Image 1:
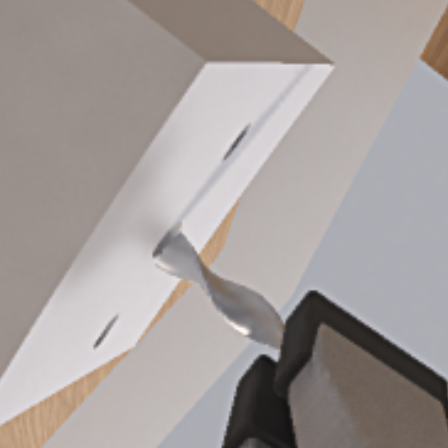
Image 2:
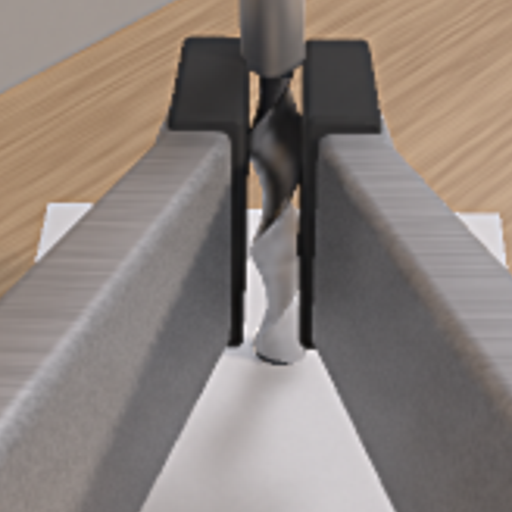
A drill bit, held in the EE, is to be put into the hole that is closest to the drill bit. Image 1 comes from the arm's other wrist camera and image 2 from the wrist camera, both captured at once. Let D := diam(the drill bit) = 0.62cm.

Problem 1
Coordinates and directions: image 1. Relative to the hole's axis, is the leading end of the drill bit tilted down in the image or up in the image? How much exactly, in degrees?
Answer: Down, 1°
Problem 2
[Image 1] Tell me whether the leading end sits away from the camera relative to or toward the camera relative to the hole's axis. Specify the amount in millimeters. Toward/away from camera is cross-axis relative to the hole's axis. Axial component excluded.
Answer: Toward, 2 mm
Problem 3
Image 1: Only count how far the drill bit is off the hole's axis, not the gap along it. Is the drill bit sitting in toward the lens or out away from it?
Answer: in
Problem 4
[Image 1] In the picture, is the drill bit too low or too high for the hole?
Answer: It's too low in the picture.
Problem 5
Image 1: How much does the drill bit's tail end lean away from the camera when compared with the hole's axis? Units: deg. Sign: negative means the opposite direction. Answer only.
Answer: -1
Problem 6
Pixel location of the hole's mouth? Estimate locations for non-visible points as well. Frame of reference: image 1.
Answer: [168, 239]
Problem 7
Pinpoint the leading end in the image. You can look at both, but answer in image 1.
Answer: [167, 248]
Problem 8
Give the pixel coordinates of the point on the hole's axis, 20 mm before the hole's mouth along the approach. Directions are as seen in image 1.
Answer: [272, 326]
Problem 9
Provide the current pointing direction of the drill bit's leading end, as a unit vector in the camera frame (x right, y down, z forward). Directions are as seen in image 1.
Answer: [-0.79, -0.62, 0.02]
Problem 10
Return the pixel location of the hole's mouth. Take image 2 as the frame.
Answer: [279, 342]
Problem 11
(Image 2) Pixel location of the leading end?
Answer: [279, 352]
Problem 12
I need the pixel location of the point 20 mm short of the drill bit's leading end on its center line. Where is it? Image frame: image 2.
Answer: [276, 233]
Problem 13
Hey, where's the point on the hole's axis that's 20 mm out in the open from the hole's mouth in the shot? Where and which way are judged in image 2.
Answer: [281, 224]
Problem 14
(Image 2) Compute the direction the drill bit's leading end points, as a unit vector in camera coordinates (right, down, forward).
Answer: [0.00, 0.79, 0.61]
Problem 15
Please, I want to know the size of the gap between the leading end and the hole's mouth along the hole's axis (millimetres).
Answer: 1 mm
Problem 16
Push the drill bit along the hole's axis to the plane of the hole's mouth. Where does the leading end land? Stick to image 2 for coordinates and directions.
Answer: [279, 359]
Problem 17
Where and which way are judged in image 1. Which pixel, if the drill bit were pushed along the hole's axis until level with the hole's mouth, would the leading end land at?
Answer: [160, 242]
